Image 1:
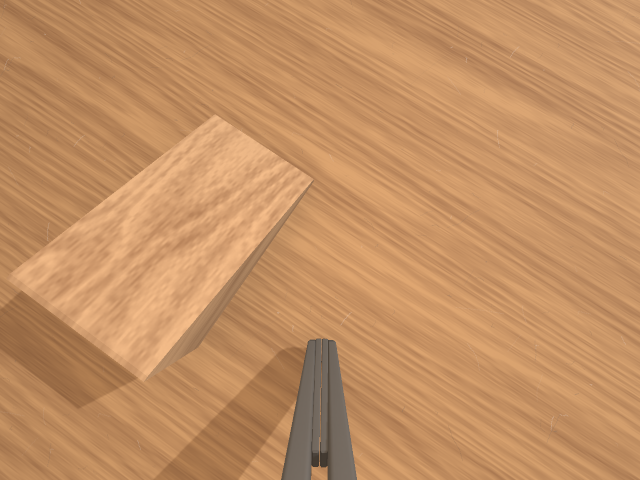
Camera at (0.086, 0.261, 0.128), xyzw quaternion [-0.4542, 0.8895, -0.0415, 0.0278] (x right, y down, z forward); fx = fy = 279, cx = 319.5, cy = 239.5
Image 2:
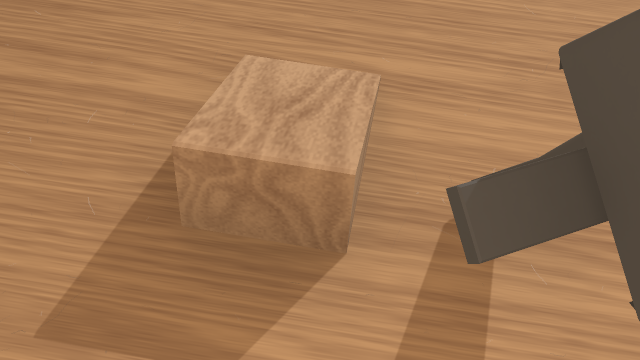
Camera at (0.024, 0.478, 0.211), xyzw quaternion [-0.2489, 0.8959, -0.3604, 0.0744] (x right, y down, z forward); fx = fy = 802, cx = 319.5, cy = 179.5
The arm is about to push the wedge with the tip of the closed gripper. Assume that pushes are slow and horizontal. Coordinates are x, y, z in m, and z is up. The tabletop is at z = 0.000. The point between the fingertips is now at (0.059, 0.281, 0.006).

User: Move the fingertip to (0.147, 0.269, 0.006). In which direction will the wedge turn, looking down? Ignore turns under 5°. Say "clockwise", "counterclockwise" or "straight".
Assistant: counterclockwise
